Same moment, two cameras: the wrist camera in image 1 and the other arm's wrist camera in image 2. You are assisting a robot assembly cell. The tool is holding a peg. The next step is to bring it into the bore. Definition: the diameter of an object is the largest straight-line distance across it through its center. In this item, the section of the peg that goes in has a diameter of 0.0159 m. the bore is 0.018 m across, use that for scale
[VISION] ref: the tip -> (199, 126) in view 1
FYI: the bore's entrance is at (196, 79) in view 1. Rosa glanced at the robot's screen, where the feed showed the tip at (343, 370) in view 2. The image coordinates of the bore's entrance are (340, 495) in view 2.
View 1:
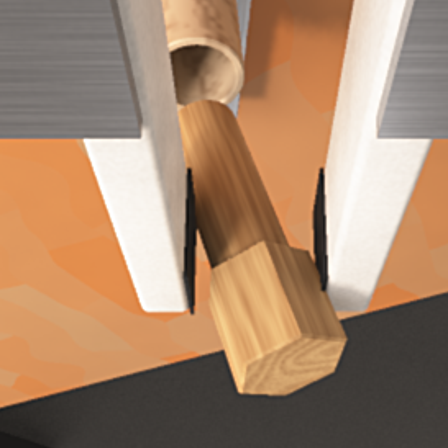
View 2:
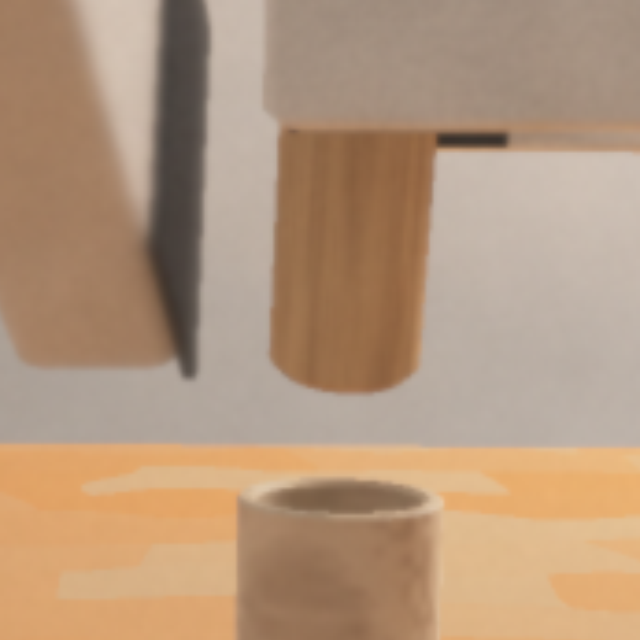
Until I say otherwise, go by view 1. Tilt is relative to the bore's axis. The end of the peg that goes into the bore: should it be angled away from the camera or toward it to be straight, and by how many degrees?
Toward the camera, 6°

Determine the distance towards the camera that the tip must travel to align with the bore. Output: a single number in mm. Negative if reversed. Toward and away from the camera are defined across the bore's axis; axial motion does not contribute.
0.0

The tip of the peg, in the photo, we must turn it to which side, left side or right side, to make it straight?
right
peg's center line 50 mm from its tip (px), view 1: (270, 309)
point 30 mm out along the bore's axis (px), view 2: (346, 210)
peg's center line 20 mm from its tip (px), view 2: (354, 185)
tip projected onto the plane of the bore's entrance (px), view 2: (341, 495)
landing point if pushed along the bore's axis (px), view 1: (196, 79)
